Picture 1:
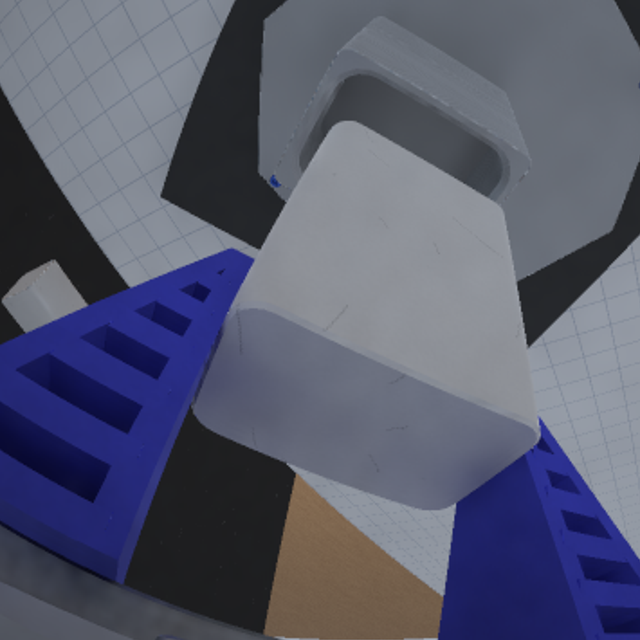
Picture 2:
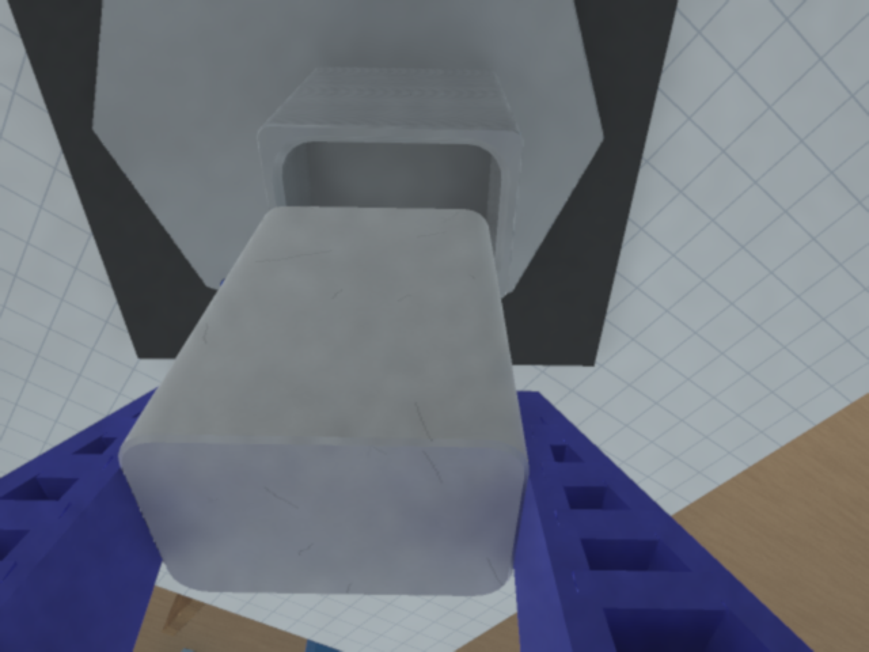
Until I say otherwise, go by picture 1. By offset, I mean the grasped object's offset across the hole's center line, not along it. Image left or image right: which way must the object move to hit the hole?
Image left
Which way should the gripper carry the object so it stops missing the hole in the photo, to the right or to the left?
It should carry it to the left.
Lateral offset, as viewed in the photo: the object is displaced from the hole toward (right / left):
Right
